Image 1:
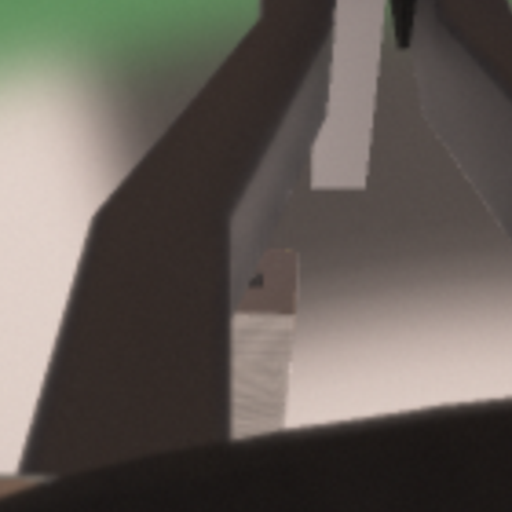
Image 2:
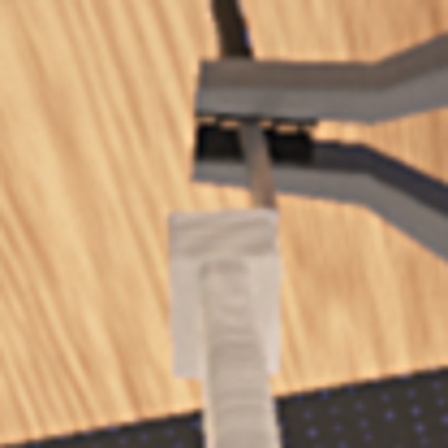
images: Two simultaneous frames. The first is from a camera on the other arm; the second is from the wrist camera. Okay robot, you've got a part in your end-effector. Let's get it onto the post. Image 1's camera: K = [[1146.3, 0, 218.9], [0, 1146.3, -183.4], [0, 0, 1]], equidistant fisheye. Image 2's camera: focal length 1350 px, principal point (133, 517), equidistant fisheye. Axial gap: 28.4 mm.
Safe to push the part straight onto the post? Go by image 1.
Not yet. Roll the part 4° clockwise, as seen from its tail end. Shift the part 11.6 mm right and 8.6 mm to the near side. Then guide it straight on.
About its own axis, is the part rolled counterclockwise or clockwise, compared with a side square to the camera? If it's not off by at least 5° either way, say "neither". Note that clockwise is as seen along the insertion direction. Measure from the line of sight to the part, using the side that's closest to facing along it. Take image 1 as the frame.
neither
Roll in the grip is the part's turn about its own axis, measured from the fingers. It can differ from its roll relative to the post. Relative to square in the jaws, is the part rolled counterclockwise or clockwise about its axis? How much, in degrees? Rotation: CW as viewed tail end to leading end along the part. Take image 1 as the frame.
4° counterclockwise
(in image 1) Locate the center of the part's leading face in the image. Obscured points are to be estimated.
(238, 279)
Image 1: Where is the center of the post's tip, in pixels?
(337, 185)
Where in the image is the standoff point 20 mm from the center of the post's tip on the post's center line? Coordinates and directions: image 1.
(326, 293)
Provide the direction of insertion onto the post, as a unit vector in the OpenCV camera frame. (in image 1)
[0.00, -0.89, -0.46]
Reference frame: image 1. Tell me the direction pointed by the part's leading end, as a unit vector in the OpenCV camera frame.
[0.00, -0.89, -0.46]
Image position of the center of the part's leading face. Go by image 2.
(219, 268)
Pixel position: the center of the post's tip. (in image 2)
(269, 231)
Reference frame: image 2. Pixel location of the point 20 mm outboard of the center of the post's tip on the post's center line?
(284, 308)
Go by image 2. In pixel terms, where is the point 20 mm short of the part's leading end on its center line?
(231, 365)
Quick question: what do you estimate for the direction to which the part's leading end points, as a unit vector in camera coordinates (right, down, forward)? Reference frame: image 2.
[-0.01, -0.66, 0.75]
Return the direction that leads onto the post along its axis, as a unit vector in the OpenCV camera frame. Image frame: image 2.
[-0.01, -0.66, 0.75]
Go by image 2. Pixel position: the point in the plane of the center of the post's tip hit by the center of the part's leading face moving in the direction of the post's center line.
(206, 160)
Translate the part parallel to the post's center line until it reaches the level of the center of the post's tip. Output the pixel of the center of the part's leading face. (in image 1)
(241, 130)
